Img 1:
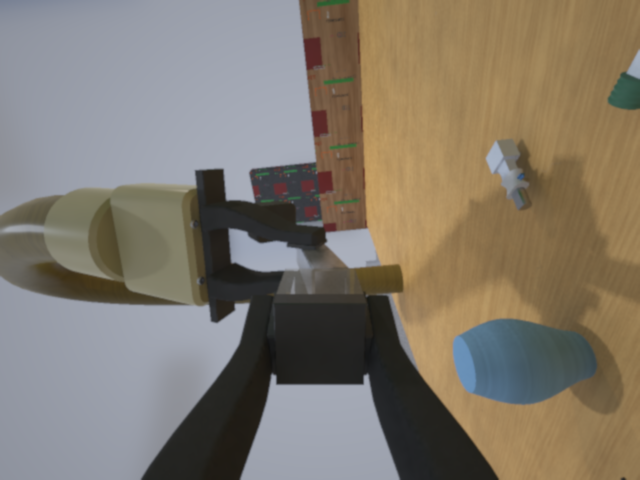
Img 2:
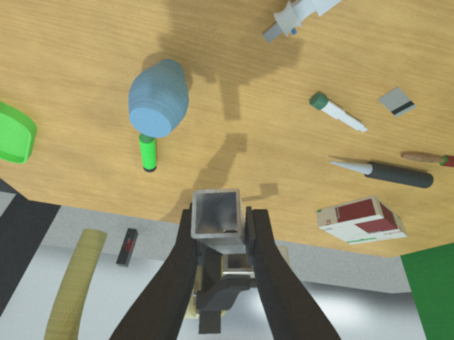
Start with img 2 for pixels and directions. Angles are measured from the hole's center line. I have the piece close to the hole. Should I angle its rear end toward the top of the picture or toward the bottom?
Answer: Top
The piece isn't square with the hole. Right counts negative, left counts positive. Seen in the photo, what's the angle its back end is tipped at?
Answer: 4°
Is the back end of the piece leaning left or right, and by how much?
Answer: Left, 4°
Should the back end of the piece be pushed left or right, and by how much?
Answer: Right, 4°
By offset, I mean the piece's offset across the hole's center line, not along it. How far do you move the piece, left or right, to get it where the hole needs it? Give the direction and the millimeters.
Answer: 3.0 mm right
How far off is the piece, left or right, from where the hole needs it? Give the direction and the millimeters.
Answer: 3.0 mm left
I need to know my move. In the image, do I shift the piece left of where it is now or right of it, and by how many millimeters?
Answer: Right of it, 3.0 mm
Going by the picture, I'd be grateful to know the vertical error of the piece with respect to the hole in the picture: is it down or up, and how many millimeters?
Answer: Up, 4.3 mm
